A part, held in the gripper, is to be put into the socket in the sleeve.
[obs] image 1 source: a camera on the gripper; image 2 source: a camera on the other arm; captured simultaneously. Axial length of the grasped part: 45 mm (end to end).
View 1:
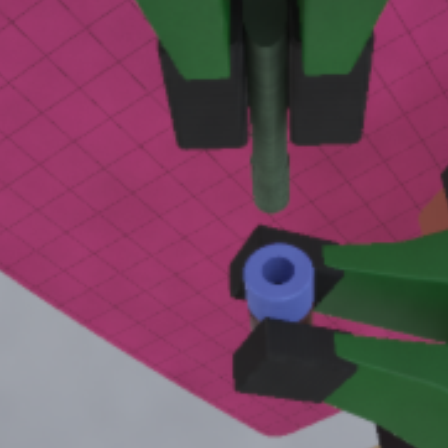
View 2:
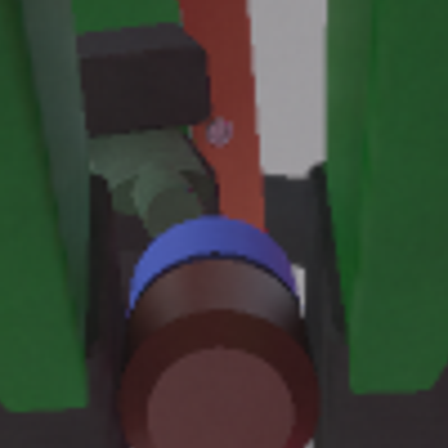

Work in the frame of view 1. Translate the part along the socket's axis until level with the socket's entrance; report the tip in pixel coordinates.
(277, 285)

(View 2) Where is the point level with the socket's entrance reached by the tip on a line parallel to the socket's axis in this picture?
(171, 301)

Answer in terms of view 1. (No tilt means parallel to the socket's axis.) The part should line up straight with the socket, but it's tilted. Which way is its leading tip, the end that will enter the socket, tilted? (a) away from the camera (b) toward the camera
a

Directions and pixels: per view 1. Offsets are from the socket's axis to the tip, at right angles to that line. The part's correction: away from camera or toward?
Away from the camera.

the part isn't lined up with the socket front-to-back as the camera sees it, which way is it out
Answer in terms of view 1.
forward, toward the camera

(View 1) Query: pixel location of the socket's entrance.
(278, 270)

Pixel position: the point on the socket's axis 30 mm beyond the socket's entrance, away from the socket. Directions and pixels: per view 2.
(209, 201)

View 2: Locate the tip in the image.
(174, 215)

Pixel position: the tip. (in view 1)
(271, 198)

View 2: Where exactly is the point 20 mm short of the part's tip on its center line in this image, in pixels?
(147, 168)

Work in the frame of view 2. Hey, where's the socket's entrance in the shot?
(214, 294)

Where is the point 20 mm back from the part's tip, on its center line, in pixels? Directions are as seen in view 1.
(268, 129)

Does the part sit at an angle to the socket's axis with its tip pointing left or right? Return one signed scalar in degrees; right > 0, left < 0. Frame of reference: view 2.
9
